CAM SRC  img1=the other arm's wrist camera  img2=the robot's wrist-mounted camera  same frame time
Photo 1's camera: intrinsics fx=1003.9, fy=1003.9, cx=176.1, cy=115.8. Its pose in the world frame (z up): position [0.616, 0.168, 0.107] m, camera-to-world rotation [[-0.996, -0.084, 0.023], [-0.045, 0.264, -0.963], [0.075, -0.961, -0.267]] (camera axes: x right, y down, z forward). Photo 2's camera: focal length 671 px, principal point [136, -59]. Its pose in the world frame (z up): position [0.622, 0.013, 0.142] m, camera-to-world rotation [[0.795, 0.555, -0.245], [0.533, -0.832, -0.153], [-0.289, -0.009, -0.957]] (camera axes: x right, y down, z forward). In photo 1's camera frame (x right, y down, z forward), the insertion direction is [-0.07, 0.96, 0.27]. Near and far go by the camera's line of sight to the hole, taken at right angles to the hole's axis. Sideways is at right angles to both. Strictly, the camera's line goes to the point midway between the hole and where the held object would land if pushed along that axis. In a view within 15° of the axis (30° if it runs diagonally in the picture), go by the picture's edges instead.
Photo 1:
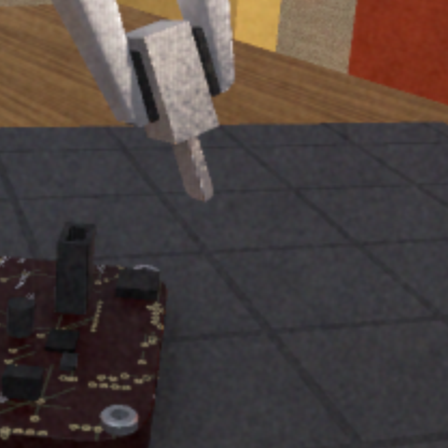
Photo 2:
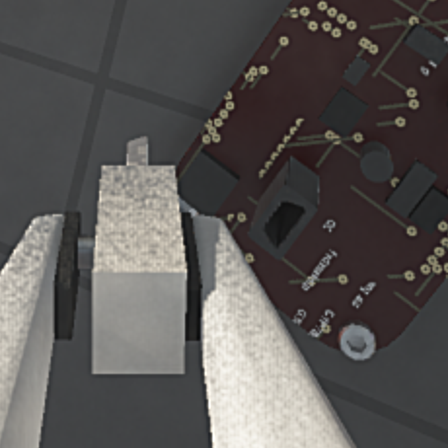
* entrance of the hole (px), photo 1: [77, 233]
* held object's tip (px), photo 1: [202, 196]
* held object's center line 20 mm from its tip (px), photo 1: [176, 109]
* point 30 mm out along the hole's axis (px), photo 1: [84, 98]
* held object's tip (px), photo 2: [136, 155]
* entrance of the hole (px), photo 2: [282, 222]
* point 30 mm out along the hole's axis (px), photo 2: [263, 313]
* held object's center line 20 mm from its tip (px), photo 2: [137, 227]
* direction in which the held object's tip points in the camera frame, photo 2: [-0.01, -0.19, 0.98]
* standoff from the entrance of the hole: 10 mm
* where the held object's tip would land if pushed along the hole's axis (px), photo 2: [152, 139]
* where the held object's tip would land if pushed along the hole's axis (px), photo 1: [198, 239]

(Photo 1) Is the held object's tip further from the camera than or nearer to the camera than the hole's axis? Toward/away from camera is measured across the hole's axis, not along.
further

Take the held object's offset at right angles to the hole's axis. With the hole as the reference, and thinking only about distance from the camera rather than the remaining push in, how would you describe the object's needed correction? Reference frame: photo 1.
Closer to the camera

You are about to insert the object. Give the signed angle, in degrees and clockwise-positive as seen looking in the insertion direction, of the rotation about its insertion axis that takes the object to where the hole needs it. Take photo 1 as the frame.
+31°

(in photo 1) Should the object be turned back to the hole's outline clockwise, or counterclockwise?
clockwise

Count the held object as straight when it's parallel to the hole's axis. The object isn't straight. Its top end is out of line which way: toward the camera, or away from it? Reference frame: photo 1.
away

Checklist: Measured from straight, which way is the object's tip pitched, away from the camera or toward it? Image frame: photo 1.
The tip is pitched 2° toward the camera.

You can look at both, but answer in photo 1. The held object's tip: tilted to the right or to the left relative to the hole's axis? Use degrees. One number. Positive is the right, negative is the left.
21

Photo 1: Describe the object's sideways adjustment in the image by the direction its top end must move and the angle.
Right, 21°
